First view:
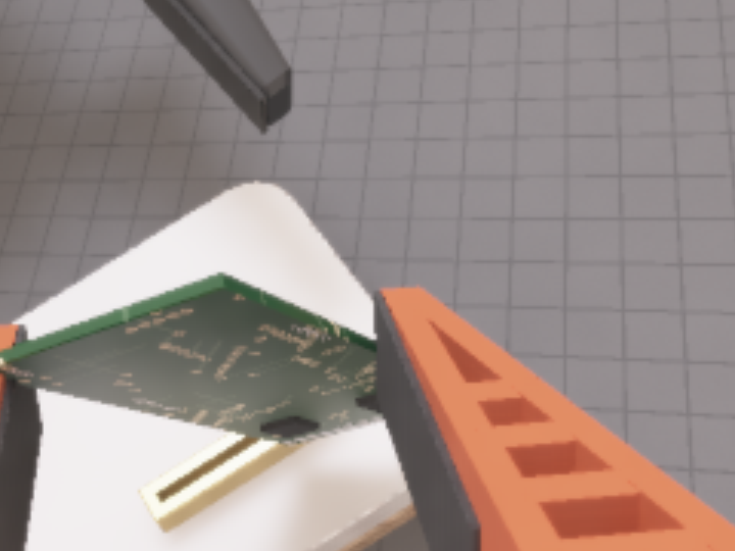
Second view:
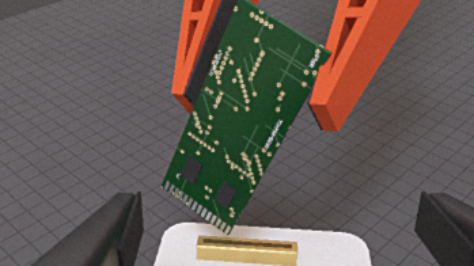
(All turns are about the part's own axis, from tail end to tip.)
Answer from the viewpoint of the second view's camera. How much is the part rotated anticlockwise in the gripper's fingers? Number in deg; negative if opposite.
+3.9
